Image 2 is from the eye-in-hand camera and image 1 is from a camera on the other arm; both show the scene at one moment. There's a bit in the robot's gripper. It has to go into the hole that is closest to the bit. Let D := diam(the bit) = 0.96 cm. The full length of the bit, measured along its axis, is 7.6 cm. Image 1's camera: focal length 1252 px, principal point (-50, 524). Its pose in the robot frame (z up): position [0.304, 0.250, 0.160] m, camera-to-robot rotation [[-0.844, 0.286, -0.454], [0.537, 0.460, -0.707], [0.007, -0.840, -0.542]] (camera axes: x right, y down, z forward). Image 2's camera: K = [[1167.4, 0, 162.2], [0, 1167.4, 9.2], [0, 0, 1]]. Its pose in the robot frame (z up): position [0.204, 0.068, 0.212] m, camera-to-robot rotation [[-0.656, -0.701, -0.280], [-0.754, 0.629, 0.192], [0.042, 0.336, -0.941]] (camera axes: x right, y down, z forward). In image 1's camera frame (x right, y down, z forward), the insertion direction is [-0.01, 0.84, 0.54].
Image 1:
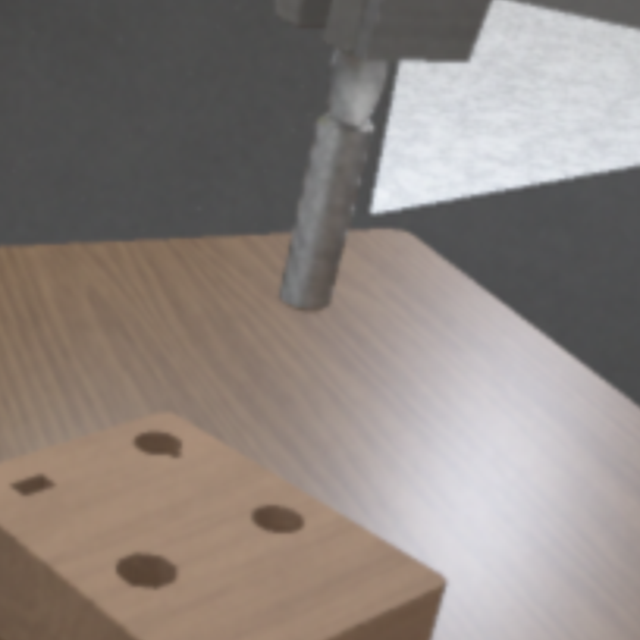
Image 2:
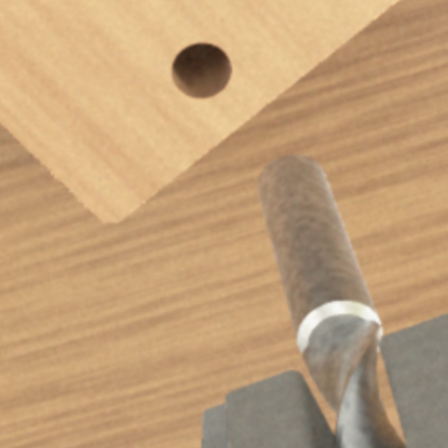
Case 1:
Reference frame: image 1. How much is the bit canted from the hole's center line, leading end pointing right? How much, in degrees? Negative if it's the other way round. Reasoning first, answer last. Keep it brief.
Leading end at (303, 304)
30 mm back along its center line: (340, 142)
If it were straight, that would be at (330, 142)
The difference has a component of 10.0 px right
At about 5.93 px/mm, that's 10.0 / 5.93 = 1.7 mm
Its tail end leans asin(1.7 / 30) = 3° that way, so its leading end points left
=> -3
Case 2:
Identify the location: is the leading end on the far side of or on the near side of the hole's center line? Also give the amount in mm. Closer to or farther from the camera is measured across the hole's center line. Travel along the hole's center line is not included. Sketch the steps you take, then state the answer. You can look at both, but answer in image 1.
Image 1: leading end at (303, 304), hole at (277, 519)
Image 2: leading end at (290, 180), hole at (201, 70)
Let g be the gap along the axis, d the offset away from image 1's camera, and s the offset to the right in image 1
s ≈ -2.1 mm
In image 1 it looks 40.5 mm out along the axis: 0.85 g + 0.52 d = 40.5
In image 2 it looks 9.3 mm across the axis (right is positive): 0.94 d - 0.33 s = 9.3
Solving: g = 42.0 mm, d = 9.2 mm
=> far side, 9.2 mm
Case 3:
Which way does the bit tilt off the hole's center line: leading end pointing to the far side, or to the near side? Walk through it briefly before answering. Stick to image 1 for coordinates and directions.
Leading end at (303, 304)
30 mm back along its center line: (340, 142)
If it were straight, that would be at (330, 142)
The difference has a component of 1.6 px to the far side
At about 1.58 px/mm, that's 1.6 / 1.58 = 1.0 mm
Its tail end leans asin(1.0 / 30) = 2° that way, so its leading end points to the near side
=> near side
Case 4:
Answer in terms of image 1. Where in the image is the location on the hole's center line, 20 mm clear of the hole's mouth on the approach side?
(293, 430)
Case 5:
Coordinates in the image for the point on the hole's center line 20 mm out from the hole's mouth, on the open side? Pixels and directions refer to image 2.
(210, 120)
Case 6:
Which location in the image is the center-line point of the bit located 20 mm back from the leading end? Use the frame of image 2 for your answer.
(317, 266)
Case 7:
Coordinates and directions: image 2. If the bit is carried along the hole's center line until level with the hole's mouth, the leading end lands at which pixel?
(255, 66)
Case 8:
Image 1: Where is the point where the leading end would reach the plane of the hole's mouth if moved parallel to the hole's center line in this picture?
(270, 494)
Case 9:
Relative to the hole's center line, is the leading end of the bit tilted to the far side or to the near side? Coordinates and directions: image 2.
near side
